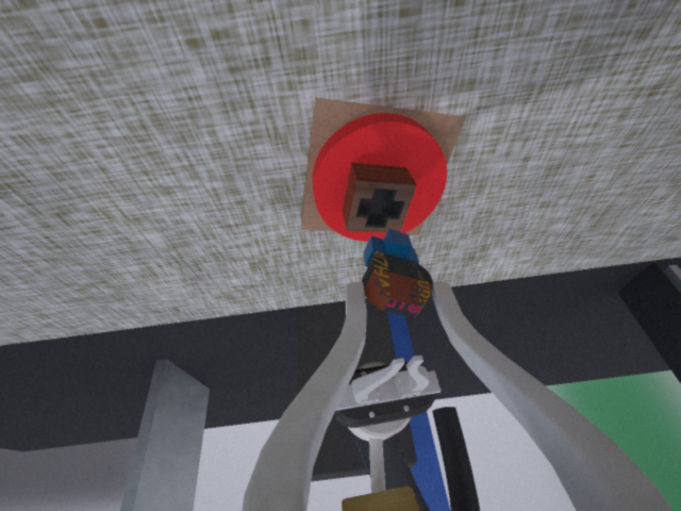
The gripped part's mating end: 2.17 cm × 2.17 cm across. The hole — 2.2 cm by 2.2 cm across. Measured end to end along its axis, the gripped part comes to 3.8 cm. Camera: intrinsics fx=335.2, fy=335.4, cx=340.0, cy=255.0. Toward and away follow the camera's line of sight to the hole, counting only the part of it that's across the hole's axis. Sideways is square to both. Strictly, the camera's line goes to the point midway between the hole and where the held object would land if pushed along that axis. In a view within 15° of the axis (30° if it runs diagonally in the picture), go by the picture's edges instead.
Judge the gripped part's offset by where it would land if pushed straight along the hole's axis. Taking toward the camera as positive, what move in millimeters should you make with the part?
1.6 mm
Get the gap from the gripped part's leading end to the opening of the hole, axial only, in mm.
28.8 mm
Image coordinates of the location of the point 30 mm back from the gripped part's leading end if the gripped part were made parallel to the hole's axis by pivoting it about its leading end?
(406, 299)
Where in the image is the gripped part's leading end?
(388, 249)
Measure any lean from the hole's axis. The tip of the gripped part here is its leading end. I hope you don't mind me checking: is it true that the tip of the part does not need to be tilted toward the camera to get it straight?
No
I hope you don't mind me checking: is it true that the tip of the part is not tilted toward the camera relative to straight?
Yes
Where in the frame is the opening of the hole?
(380, 209)
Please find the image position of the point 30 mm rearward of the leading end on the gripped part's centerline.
(398, 293)
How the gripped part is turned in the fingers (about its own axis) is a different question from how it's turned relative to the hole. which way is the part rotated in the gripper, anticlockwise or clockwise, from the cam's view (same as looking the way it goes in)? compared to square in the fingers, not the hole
clockwise
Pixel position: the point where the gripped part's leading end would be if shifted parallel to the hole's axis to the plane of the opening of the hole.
(375, 213)
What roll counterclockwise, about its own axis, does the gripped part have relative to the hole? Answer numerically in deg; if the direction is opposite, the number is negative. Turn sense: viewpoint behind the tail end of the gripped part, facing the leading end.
-10
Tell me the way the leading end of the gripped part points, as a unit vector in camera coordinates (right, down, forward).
[-0.02, -0.58, 0.81]
